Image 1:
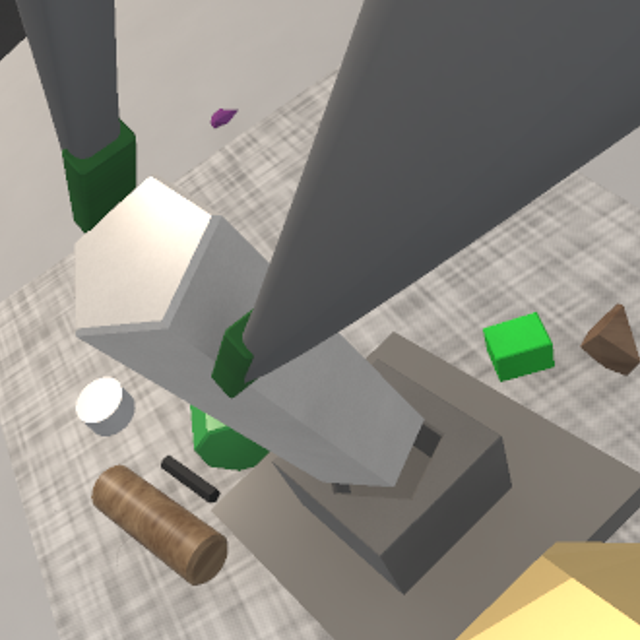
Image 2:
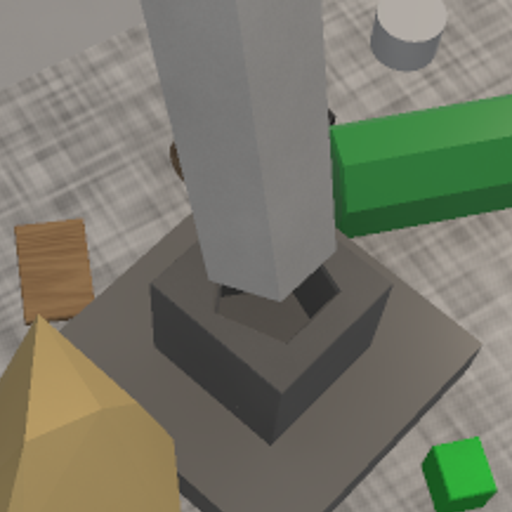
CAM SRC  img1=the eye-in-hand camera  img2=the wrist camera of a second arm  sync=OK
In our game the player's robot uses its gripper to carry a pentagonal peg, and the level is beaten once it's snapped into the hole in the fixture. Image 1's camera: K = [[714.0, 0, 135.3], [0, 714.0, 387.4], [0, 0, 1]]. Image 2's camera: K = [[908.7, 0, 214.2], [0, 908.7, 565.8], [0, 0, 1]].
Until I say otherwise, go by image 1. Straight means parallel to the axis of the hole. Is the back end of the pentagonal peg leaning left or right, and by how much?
Left, 11.1°
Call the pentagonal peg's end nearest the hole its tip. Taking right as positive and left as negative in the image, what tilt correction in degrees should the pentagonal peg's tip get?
-11.1°
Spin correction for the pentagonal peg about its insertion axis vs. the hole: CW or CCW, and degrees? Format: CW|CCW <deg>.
CCW 2.1
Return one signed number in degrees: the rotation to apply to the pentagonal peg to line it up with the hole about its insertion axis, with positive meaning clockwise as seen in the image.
-2.1
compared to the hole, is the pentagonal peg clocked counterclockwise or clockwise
clockwise
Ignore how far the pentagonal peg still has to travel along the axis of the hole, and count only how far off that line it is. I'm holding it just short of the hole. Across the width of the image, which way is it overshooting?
To the left.
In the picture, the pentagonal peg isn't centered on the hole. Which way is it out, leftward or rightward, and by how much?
Leftward, 2 mm
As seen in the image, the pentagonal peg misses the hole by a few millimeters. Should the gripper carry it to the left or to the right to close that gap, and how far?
To the right, 2 mm
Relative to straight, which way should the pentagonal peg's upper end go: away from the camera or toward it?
Its upper end should go away from the camera.
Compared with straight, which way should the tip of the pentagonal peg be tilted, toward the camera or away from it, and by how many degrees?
Toward the camera, 7.2°
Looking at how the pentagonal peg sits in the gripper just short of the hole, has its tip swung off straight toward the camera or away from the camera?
Its tip has swung 7.2° away from the camera.
